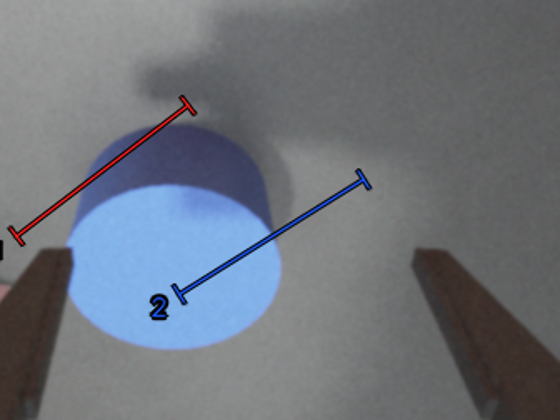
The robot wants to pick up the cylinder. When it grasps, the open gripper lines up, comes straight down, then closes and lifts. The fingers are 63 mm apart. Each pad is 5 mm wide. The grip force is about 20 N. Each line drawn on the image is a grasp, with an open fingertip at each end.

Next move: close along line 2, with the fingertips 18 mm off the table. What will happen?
A finger hits the cylinder on the way in.
